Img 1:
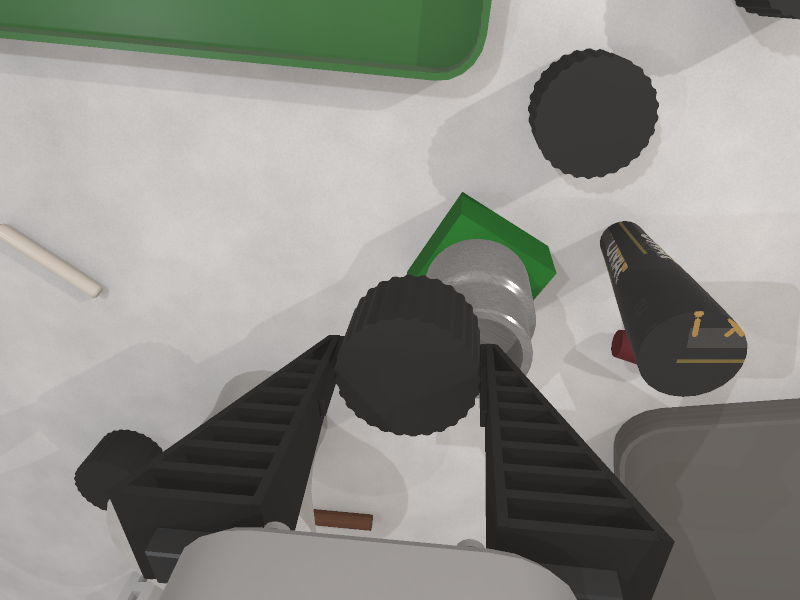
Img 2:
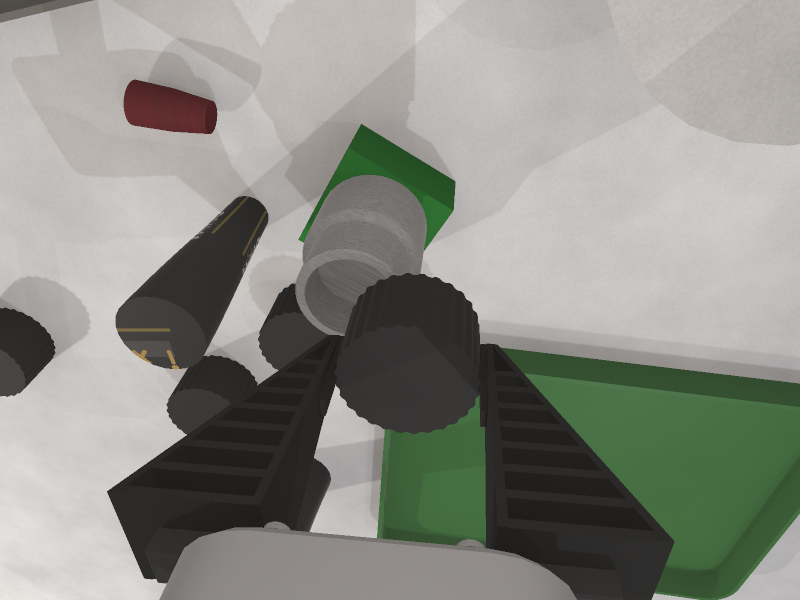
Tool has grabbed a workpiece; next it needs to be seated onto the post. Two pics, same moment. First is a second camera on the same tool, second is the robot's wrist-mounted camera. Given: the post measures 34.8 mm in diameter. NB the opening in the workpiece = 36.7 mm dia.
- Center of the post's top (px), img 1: [477, 356]
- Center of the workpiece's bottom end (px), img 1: [414, 332]
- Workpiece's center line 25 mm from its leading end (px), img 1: [406, 380]
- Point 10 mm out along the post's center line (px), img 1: [478, 375]
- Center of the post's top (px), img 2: [349, 298]
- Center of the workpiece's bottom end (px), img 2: [414, 327]
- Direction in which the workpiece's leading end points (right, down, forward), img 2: [0.10, -0.57, 0.82]
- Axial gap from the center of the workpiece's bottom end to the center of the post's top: 1 mm
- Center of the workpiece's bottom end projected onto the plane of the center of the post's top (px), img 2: [414, 325]
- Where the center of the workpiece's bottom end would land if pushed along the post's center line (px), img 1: [415, 329]
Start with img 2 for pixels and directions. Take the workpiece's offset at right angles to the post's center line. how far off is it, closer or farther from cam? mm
farther, 4 mm
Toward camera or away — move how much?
4 mm toward the camera.
